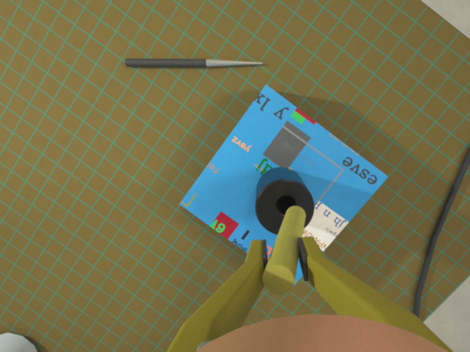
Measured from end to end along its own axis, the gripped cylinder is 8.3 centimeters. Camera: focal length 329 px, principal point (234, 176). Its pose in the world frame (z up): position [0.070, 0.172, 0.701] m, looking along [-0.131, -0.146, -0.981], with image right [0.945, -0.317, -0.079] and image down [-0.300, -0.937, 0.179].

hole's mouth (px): (286, 205)
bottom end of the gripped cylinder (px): (295, 215)
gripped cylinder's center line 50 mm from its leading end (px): (287, 246)
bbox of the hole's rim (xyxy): [276, 196, 296, 215]
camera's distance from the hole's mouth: 23.0 cm
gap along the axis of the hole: 2.28 cm
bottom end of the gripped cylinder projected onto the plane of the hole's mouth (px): (292, 205)
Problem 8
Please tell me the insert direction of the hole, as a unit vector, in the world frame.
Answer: [0.00, 0.00, -1.00]
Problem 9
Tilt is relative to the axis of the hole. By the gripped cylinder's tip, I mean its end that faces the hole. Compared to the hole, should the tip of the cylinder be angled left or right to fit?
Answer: Left.
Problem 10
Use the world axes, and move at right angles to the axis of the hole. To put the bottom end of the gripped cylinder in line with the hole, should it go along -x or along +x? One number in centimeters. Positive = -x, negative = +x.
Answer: +0.38
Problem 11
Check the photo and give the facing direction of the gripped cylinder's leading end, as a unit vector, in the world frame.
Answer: [0.17, -0.05, -0.98]
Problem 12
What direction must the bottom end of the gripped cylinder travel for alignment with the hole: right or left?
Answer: left
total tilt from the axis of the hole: 10 degrees
